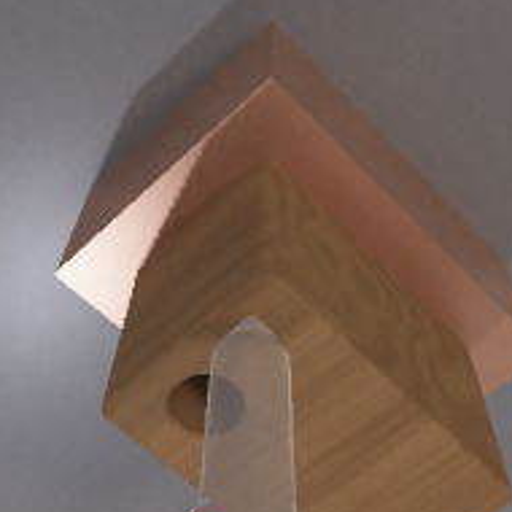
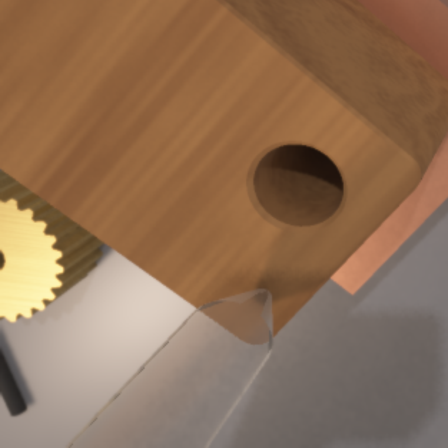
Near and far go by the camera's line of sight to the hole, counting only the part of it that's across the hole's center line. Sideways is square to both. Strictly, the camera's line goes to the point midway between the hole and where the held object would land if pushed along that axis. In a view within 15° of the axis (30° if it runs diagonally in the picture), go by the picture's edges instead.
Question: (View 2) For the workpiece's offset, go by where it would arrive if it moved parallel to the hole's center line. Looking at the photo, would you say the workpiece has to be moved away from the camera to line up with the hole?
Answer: No
